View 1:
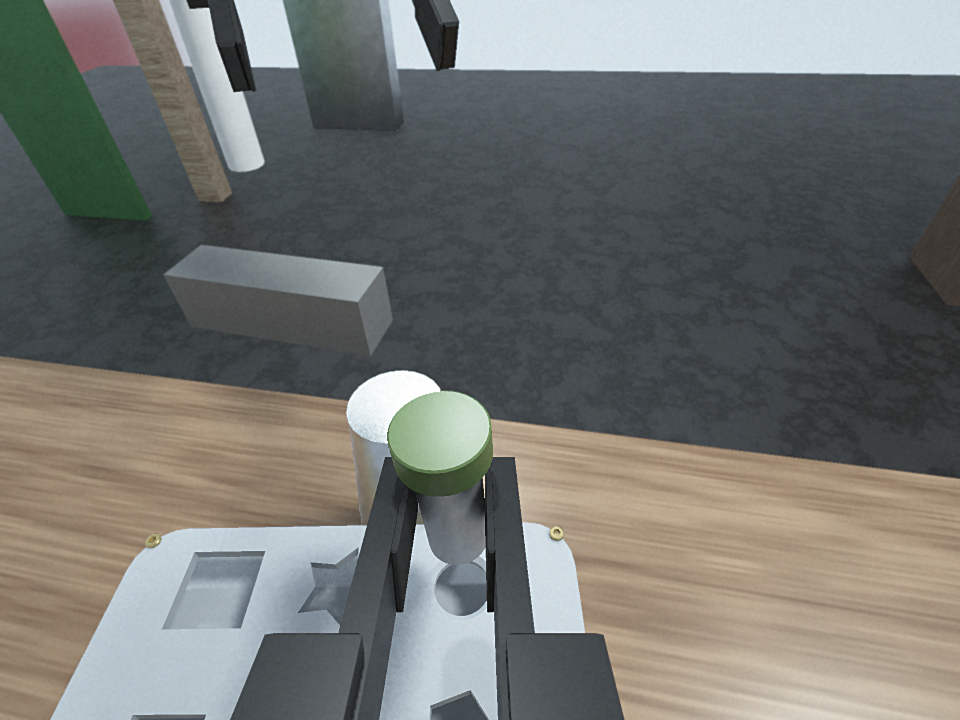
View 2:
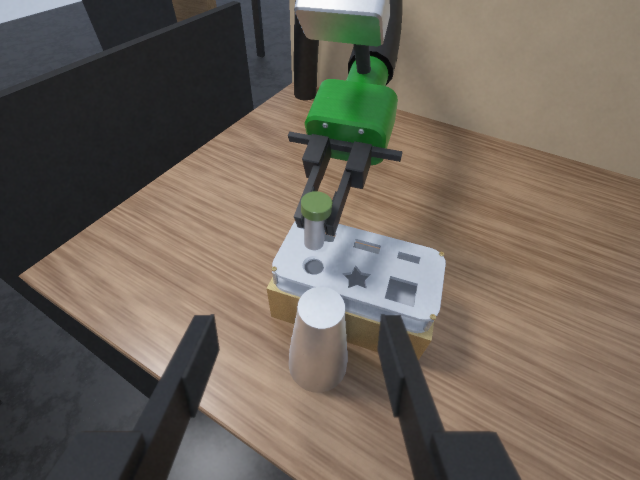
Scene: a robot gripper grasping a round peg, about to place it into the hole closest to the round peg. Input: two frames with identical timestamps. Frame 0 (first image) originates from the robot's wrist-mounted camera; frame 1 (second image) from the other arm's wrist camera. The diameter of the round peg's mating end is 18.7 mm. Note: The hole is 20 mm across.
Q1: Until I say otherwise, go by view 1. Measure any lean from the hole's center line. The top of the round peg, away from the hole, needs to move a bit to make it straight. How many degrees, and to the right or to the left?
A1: 2° to the right
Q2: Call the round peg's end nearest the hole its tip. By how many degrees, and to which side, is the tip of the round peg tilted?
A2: 2° to the right
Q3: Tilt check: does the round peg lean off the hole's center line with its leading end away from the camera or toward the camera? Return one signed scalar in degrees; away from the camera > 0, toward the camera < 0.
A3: -1
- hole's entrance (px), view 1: [461, 584]
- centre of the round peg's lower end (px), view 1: [458, 535]
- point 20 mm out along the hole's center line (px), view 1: [458, 558]
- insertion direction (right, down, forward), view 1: [0.04, 0.74, 0.67]
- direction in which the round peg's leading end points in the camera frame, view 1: [0.07, 0.74, 0.67]
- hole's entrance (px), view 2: [314, 265]
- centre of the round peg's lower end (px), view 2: [313, 242]
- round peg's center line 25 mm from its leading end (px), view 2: [315, 224]
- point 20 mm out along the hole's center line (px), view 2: [314, 252]
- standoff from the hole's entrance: 0.035 m
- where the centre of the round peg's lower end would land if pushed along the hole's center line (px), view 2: [313, 265]
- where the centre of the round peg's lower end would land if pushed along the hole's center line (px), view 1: [464, 584]
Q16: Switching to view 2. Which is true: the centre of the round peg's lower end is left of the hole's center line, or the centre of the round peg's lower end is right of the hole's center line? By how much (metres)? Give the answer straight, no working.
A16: left, 0.001 m
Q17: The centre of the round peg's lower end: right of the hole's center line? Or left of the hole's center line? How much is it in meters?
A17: left, 0.001 m
